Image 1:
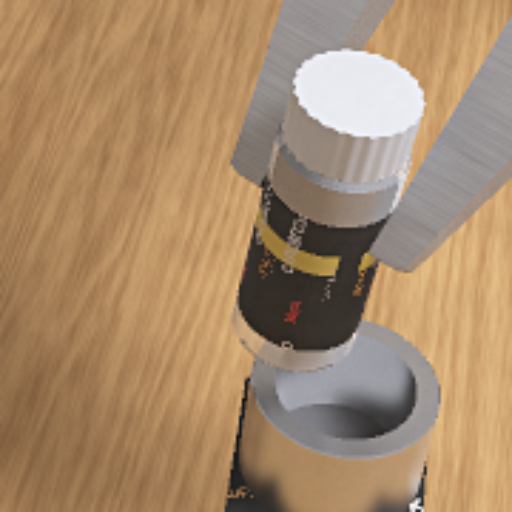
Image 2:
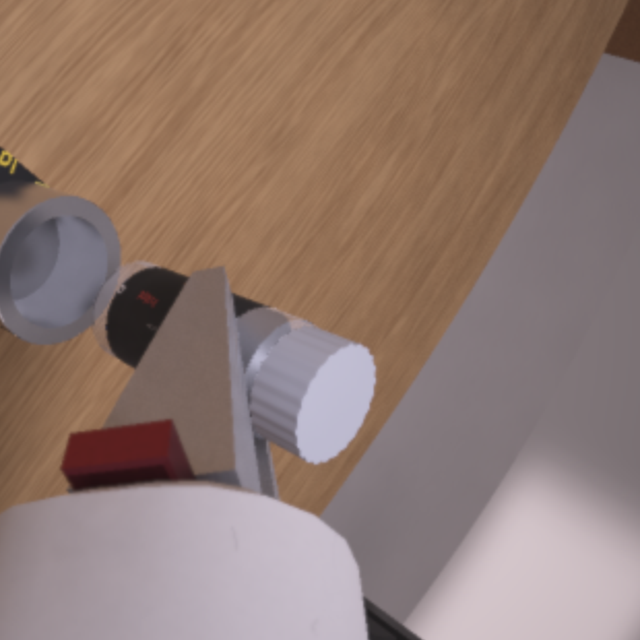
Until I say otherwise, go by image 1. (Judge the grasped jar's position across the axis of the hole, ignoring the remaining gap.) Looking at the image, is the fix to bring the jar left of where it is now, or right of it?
The fix is to bring it right.
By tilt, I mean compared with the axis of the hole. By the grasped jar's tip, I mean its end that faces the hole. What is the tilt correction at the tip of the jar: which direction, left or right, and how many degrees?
Right, 4°
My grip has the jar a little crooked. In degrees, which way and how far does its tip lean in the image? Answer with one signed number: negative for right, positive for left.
4°
